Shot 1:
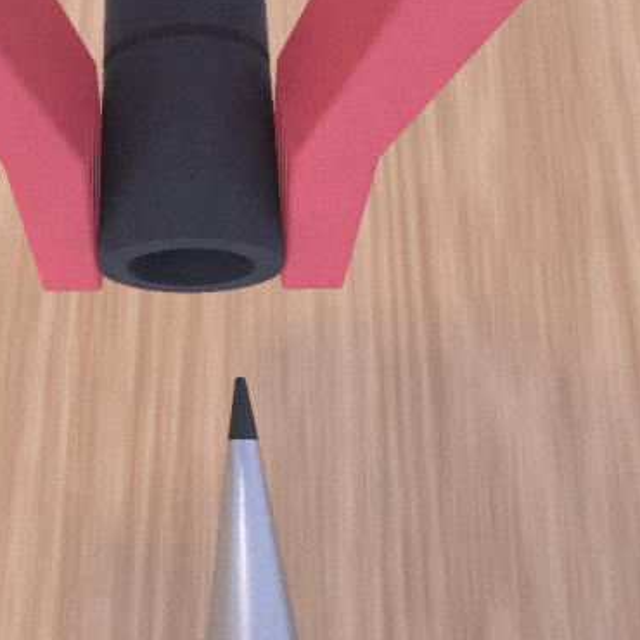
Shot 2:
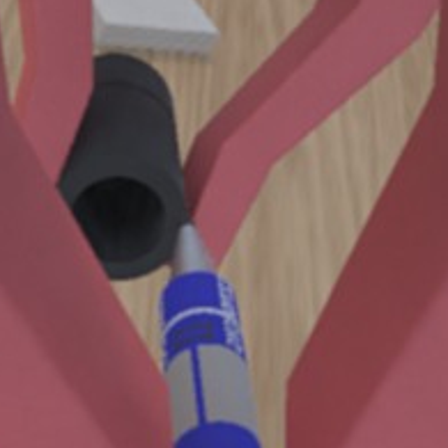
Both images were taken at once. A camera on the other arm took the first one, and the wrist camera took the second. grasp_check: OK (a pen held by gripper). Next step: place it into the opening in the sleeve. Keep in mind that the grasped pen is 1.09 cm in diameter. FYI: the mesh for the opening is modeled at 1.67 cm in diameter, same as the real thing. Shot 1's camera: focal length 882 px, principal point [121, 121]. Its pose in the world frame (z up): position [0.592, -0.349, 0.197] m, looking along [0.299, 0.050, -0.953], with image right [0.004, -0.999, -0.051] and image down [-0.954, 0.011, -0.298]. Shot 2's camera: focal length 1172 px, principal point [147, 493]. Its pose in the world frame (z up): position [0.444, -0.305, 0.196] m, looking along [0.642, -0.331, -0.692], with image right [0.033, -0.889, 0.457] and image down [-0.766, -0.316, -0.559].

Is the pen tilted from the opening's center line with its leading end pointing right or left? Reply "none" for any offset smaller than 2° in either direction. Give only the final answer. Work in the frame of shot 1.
none

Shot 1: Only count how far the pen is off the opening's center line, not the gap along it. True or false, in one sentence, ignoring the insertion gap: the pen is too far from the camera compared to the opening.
False, it is not too far from the camera.

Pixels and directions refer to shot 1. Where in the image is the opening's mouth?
[190, 268]

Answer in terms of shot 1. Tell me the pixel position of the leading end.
[240, 378]

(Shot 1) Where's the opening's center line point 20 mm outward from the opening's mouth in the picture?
[194, 430]

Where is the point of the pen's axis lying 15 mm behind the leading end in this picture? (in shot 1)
[247, 531]

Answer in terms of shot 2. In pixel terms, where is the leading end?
[185, 214]

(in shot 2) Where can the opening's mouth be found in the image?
[118, 221]

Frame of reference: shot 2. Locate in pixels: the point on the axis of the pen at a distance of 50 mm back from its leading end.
[210, 412]

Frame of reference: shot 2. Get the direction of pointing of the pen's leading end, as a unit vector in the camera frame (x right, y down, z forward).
[-0.04, -0.67, 0.74]

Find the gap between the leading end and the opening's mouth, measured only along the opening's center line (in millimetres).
16.3 mm

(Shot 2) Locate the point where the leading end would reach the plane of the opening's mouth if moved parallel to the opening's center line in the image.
[179, 165]

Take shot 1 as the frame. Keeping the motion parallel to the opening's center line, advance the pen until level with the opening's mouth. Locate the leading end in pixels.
[233, 233]

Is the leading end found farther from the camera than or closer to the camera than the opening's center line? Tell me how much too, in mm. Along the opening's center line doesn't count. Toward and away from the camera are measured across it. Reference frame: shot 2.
closer, 9.2 mm

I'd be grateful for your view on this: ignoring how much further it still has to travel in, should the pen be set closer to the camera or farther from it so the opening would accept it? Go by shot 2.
farther
